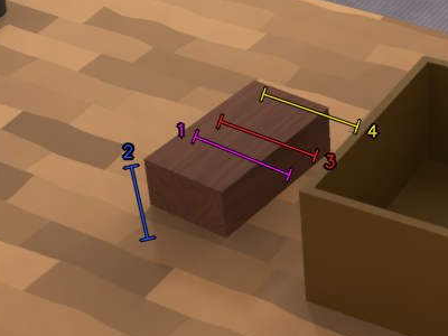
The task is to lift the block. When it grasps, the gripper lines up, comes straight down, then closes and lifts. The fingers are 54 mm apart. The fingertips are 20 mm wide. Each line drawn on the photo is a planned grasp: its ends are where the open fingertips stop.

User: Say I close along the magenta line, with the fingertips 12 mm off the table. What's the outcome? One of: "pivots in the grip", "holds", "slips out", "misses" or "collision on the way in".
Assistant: holds
